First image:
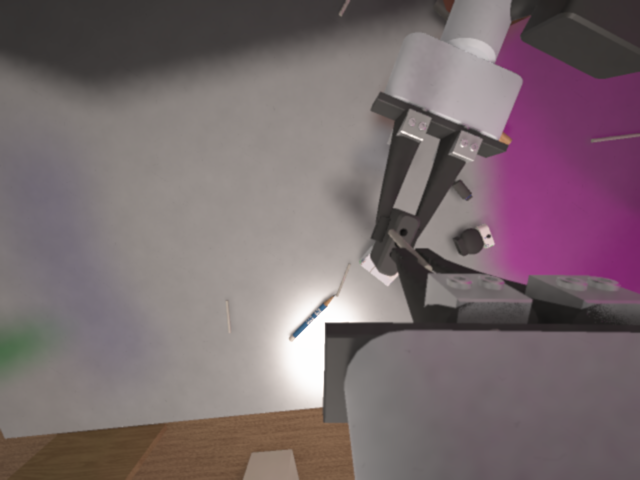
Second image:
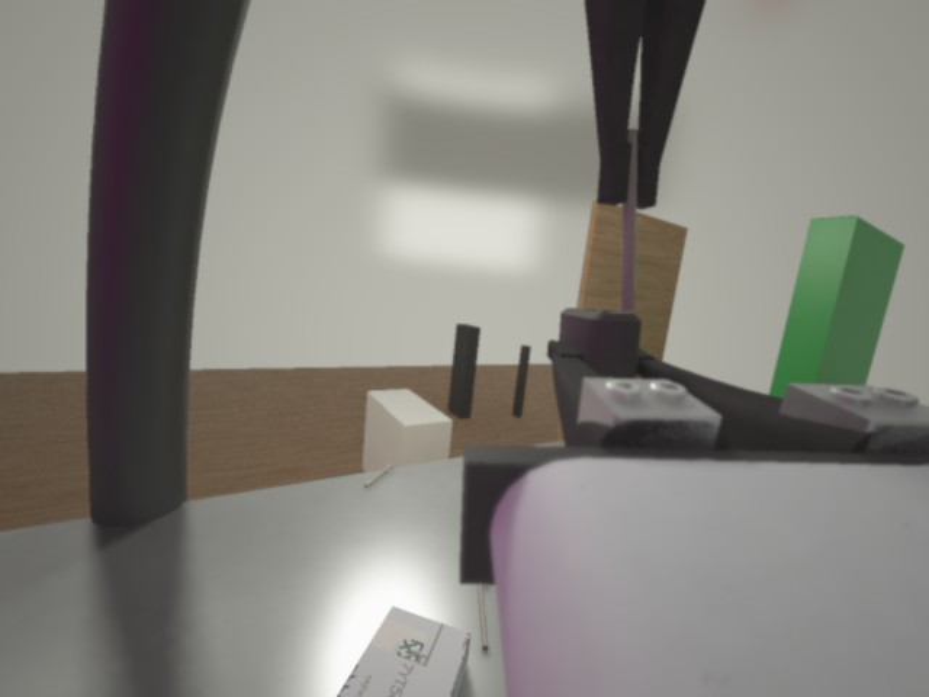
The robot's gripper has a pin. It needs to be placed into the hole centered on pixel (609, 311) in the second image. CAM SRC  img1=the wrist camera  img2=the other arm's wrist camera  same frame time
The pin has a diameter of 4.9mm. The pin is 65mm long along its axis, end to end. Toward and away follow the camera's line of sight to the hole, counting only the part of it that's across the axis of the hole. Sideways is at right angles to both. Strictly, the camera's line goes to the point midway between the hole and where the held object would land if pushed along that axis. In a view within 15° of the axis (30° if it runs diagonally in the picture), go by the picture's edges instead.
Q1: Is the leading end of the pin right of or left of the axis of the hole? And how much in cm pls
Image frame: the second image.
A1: 0.63 cm right
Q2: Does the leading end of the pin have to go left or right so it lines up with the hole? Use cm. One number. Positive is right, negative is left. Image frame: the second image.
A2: -0.63
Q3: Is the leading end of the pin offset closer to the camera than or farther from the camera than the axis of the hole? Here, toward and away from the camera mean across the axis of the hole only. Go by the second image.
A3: farther
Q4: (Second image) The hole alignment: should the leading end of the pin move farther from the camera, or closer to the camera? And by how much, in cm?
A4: 0.59 cm closer
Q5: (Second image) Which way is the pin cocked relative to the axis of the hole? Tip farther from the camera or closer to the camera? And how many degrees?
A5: 3° closer
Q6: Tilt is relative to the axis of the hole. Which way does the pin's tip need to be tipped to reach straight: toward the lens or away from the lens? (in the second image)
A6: Away from the lens, by 3°.
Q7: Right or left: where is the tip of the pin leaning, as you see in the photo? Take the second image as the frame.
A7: right
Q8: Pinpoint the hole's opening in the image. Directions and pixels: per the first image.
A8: (403, 232)
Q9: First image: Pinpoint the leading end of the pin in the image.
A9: (391, 232)
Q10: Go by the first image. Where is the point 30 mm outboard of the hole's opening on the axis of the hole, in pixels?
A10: (418, 242)
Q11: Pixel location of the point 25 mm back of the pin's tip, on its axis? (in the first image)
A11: (402, 243)
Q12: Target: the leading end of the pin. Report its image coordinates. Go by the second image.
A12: (627, 311)
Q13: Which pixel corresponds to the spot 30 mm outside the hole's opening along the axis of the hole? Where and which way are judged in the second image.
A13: (616, 226)
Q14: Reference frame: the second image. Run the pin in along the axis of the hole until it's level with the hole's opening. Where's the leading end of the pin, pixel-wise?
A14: (627, 312)
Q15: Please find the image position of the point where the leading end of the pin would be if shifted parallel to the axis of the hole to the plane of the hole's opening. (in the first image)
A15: (391, 232)
